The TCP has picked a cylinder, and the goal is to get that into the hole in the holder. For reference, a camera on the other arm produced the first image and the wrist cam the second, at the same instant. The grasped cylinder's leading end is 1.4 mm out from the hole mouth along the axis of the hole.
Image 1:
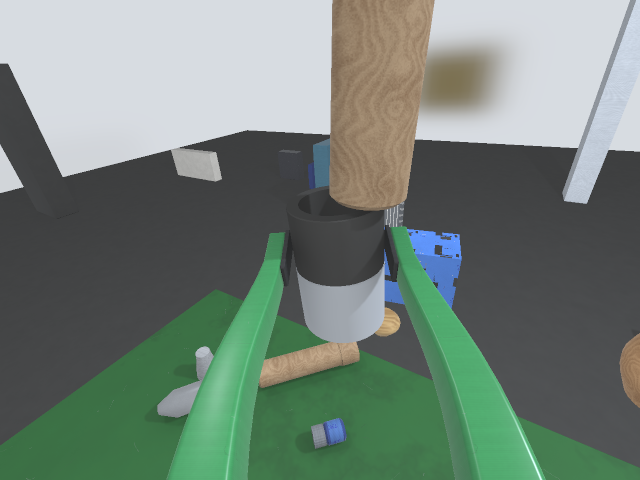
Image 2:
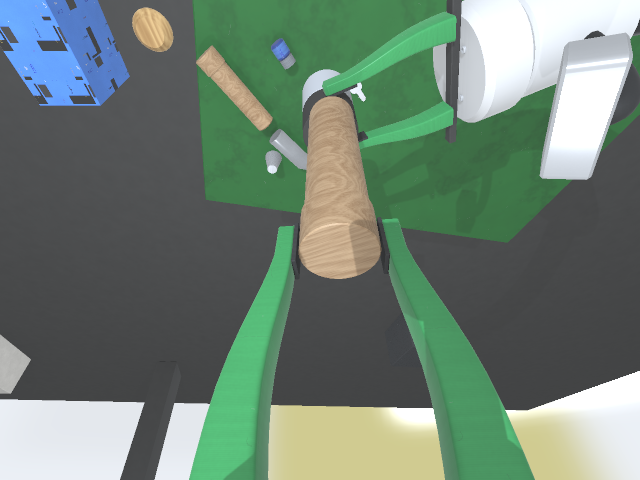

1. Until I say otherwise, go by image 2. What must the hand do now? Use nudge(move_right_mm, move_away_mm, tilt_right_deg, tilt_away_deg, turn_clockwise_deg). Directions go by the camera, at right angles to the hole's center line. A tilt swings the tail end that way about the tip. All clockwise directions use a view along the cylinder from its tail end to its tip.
nudge(-1.8, 13.5, 2, 6, 0)
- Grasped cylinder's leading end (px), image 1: (367, 197)
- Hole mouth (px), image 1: (334, 200)
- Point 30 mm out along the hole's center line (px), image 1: (327, 124)
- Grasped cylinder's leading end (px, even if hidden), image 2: (331, 117)
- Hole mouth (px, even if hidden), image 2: (330, 134)
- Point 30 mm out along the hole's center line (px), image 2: (333, 159)
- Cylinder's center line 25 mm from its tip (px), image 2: (332, 134)
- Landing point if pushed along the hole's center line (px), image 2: (331, 116)
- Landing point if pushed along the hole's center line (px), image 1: (367, 201)
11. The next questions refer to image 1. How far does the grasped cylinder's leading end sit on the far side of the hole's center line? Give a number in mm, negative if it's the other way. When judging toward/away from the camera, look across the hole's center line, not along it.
-3.4
